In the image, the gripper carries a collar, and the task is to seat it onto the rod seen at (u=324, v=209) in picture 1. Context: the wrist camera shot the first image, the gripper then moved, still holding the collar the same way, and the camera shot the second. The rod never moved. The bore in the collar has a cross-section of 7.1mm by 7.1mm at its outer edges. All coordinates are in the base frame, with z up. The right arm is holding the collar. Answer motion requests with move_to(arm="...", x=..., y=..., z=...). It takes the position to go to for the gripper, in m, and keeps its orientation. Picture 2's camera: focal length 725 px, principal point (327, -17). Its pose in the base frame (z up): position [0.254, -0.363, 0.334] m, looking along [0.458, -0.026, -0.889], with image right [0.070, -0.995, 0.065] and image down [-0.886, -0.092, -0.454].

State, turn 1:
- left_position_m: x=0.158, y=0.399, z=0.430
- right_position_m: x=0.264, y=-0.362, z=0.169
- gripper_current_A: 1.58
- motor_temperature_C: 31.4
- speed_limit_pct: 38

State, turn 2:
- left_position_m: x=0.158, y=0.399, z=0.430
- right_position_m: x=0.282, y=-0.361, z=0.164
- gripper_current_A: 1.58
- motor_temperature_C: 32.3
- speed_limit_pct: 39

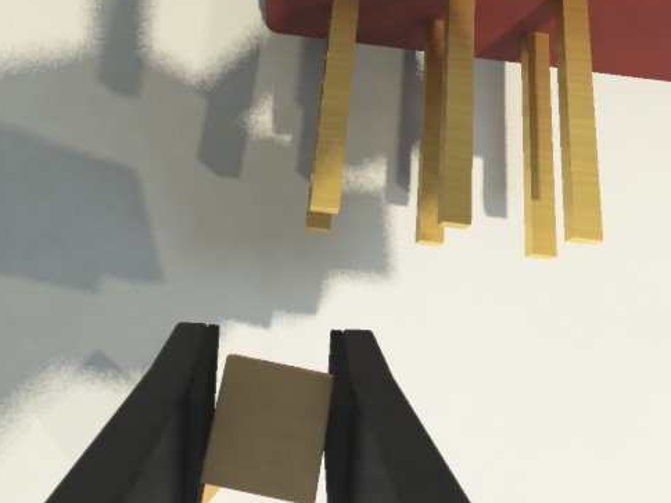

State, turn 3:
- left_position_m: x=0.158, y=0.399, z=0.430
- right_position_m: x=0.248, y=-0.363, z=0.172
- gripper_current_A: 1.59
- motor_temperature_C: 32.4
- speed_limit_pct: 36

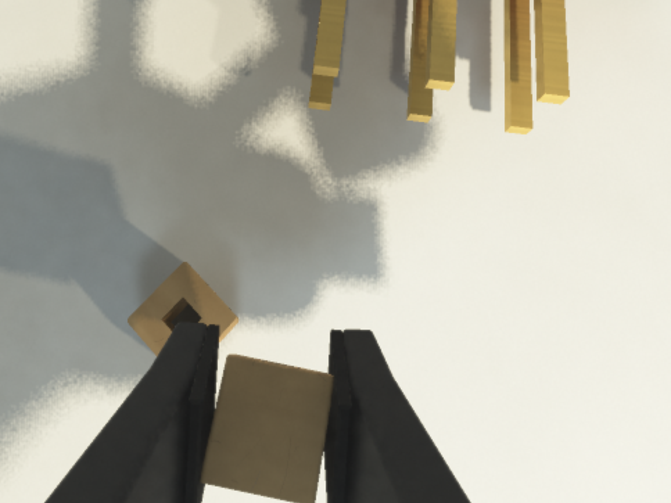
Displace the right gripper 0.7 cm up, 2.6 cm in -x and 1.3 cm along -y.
move_to(arm="right", x=0.222, y=-0.376, z=0.179)
